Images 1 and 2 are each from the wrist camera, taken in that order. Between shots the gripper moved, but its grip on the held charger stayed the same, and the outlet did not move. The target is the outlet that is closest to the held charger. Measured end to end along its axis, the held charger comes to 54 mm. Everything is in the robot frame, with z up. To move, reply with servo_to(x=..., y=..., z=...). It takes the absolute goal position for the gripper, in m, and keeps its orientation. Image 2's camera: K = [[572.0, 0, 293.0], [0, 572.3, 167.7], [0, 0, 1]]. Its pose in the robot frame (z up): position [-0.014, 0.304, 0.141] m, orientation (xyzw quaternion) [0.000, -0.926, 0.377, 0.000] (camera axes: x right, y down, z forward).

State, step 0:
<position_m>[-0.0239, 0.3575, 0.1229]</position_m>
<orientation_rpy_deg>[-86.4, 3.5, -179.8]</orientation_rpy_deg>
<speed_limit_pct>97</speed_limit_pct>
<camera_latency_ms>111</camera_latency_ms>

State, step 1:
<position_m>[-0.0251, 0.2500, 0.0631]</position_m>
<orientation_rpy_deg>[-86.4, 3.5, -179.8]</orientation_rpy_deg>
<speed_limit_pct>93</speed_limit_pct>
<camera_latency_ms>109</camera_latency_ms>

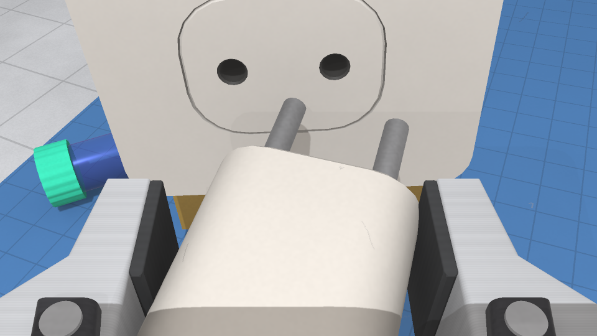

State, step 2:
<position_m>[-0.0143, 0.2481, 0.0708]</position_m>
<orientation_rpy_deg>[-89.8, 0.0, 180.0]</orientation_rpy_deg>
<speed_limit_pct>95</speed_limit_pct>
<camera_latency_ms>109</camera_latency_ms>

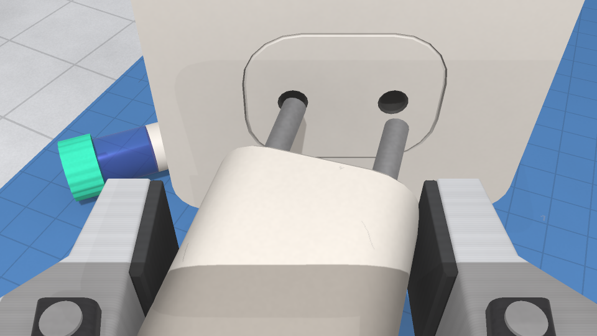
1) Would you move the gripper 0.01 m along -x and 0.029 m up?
servo_to(x=-0.0243, y=0.2481, z=0.0998)

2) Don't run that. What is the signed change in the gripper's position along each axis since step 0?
[0.0096, -0.1094, -0.0521]
